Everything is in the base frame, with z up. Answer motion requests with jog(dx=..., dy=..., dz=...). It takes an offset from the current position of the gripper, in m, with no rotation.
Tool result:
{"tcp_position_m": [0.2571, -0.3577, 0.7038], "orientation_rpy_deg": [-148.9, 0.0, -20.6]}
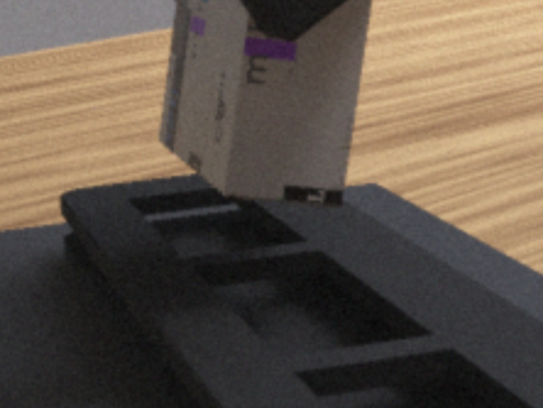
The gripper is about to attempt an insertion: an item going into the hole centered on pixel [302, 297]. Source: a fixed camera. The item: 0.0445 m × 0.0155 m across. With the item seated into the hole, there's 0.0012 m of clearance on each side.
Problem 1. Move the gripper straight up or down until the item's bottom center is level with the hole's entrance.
jog(dx=0.0000, dy=0.0000, dz=-0.0107)
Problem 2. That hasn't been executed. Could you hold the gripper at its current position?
jog(dx=0.0000, dy=0.0000, dz=0.0000)
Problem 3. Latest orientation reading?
[-148.9, 0.0, -20.6]
